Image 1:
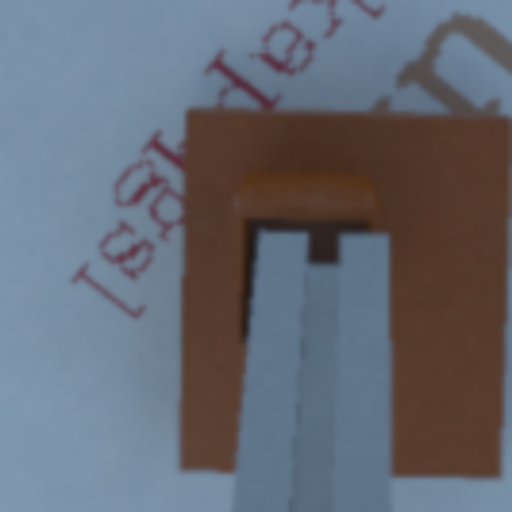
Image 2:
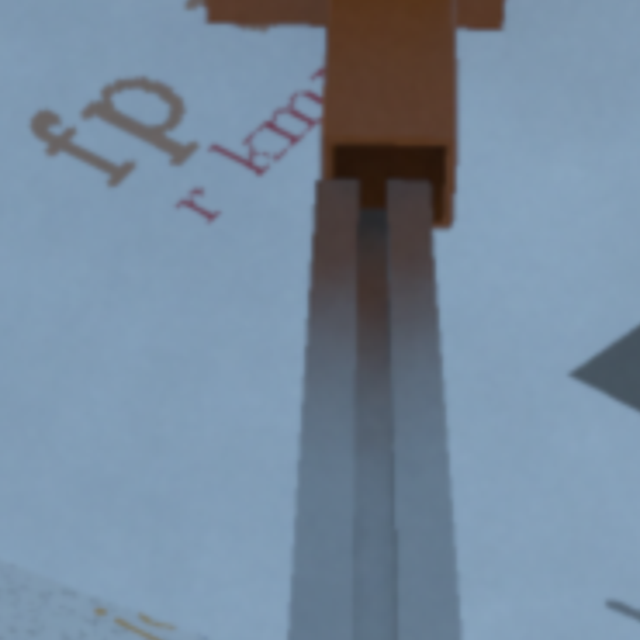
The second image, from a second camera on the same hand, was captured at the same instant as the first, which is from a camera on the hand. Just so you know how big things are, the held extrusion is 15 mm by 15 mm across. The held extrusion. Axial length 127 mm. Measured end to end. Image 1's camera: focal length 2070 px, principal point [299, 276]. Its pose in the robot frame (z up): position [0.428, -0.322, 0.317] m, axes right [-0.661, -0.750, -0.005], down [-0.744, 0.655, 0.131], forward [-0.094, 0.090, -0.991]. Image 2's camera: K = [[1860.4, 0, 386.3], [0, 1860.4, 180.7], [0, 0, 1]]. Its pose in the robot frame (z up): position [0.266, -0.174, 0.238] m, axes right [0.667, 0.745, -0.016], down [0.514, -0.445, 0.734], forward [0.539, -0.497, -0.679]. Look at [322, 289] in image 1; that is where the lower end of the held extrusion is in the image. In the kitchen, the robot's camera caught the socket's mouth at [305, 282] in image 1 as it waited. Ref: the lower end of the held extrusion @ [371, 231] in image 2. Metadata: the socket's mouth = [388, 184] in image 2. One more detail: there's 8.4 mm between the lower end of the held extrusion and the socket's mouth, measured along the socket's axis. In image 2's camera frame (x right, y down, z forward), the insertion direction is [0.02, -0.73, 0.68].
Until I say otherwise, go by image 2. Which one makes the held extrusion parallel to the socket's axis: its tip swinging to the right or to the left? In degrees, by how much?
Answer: Right, 0.9°
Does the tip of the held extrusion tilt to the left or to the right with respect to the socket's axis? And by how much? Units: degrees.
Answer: Left, 0.9°
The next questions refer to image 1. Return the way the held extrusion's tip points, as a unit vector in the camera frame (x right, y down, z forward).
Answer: [0.03, -0.50, 0.87]
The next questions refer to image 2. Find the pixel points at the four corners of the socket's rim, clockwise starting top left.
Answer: [330, 142], [447, 145], [443, 223], [331, 220]
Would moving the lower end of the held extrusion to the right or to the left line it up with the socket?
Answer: Right
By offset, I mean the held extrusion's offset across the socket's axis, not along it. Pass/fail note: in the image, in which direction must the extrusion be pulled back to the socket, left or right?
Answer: Right
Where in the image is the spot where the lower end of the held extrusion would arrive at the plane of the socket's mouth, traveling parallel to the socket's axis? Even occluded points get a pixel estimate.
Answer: [372, 185]
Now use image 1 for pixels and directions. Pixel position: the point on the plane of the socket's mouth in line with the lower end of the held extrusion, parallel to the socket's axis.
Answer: [322, 279]
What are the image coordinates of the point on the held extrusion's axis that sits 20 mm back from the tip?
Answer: [318, 379]
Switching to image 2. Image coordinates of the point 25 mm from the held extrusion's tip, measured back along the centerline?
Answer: [372, 323]
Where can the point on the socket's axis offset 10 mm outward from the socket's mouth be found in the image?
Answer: [387, 239]
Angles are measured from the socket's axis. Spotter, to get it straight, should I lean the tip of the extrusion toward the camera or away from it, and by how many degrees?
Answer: Toward the camera, 22.4°
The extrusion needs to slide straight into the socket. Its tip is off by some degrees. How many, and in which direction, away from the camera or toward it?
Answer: 22.4 degrees, away from the camera.
